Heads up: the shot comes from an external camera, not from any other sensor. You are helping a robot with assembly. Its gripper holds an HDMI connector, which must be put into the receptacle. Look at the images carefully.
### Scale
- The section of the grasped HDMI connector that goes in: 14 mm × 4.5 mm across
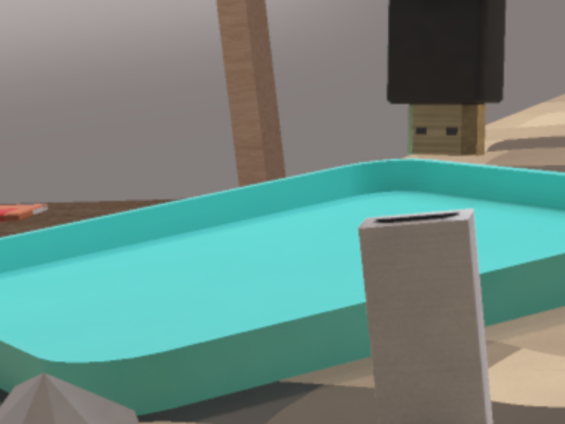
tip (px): [442, 155]
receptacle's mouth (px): [415, 218]
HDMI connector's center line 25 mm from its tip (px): [446, 10]
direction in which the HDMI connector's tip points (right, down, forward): [0.01, 0.99, 0.16]
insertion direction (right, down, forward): [0.14, 0.96, 0.24]
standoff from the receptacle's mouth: 10.4 mm
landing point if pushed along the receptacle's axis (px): [448, 213]
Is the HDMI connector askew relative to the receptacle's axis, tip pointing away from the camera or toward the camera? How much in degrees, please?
toward, 6°
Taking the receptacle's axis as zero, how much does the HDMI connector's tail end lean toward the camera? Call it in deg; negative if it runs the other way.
-6
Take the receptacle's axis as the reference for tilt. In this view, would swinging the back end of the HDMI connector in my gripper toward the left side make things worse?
No
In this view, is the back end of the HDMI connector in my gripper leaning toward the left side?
No
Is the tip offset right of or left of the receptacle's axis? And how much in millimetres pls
right, 5.7 mm
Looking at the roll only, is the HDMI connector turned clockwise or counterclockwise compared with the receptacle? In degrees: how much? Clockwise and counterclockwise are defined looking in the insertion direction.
clockwise, 25°
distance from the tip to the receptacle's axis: 6.0 mm
